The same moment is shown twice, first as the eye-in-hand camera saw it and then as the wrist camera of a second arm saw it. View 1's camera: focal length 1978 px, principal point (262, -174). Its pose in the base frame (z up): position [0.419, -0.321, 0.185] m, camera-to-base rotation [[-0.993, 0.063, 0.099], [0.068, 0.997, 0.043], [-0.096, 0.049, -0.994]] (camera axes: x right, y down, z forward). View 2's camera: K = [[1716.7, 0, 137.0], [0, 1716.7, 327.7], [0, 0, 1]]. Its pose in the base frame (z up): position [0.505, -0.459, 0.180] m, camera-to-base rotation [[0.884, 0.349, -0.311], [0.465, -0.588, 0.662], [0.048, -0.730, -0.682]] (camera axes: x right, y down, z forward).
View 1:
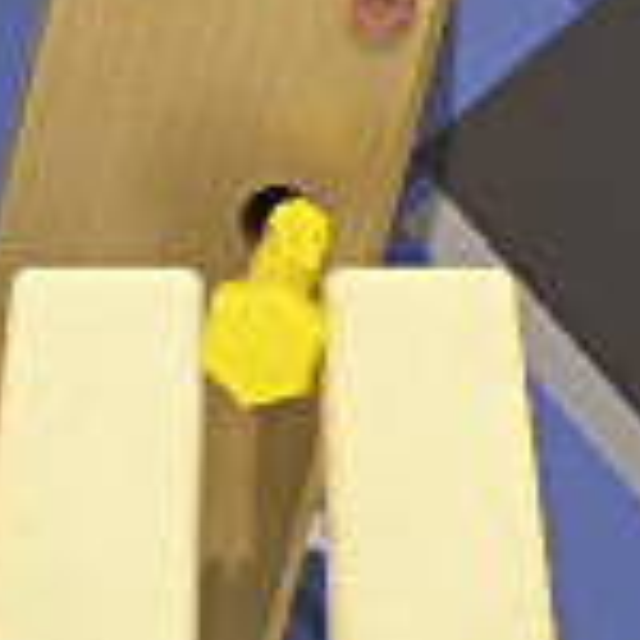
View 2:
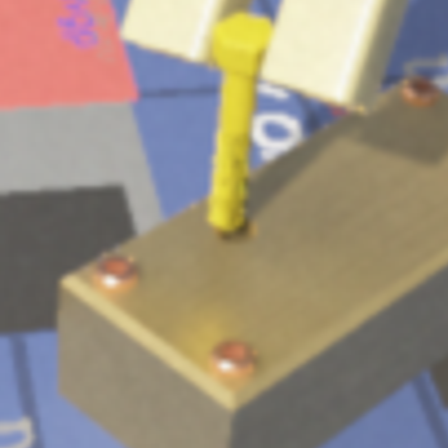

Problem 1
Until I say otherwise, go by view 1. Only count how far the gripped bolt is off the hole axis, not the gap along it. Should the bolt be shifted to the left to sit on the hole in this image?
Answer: Yes
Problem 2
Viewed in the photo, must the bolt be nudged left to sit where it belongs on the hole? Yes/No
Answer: Yes
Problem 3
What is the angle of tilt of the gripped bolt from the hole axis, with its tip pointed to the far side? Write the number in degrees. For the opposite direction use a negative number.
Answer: 0.0
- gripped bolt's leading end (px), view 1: (297, 229)
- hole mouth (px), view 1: (277, 223)
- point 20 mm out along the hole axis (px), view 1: (253, 291)
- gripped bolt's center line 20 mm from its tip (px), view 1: (275, 299)
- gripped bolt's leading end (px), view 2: (226, 218)
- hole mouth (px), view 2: (235, 228)
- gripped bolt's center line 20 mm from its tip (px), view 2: (238, 103)
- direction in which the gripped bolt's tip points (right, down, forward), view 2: [-0.05, 0.73, 0.68]
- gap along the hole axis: 1 mm
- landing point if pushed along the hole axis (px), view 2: (225, 223)
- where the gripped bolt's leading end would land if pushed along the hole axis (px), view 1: (298, 226)
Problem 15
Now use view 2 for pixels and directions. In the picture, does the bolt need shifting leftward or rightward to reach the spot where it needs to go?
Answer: It needs shifting rightward.
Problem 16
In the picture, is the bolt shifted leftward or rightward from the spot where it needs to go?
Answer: It's shifted leftward.
